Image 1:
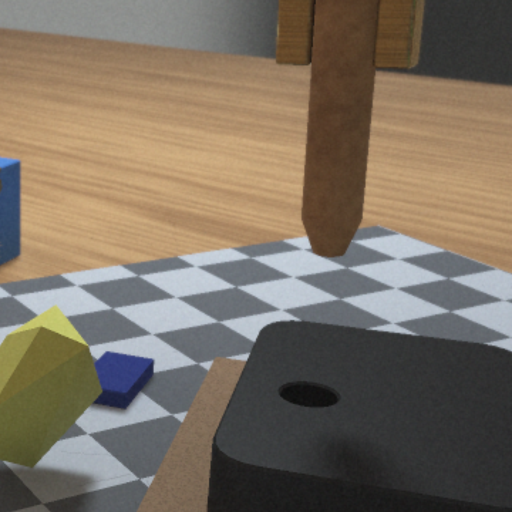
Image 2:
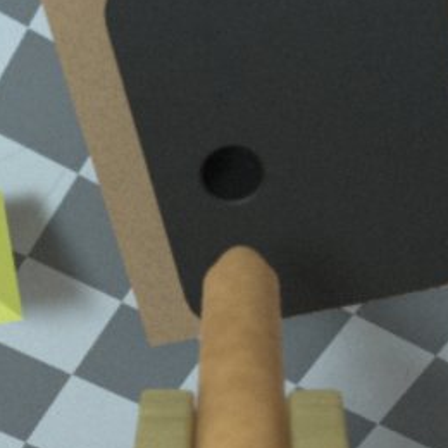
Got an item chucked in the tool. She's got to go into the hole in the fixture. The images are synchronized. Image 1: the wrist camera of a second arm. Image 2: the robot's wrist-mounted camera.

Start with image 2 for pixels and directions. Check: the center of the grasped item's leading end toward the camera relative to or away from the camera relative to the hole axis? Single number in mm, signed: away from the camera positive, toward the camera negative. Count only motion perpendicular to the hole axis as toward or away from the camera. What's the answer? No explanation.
-0.7

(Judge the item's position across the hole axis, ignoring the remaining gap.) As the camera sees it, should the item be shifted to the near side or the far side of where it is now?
the far side

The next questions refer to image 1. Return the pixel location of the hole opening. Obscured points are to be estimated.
(309, 394)

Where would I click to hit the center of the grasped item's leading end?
(328, 252)

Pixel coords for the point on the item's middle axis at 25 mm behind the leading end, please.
(336, 152)

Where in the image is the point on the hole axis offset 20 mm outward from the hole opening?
(317, 323)

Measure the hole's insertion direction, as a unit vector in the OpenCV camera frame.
[-0.01, 0.92, 0.40]

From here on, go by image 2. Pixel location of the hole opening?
(232, 175)

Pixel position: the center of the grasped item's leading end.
(241, 262)

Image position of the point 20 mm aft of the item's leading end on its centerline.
(241, 322)

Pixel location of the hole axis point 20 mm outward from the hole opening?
(235, 218)

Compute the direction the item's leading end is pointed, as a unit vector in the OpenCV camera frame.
[0.00, -0.42, 0.91]

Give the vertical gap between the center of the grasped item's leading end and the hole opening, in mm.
38.8 mm

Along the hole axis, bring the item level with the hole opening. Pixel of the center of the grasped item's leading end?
(234, 172)

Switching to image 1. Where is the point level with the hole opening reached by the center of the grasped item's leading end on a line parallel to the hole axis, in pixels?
(311, 393)

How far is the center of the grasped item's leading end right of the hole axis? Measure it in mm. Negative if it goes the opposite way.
0.6
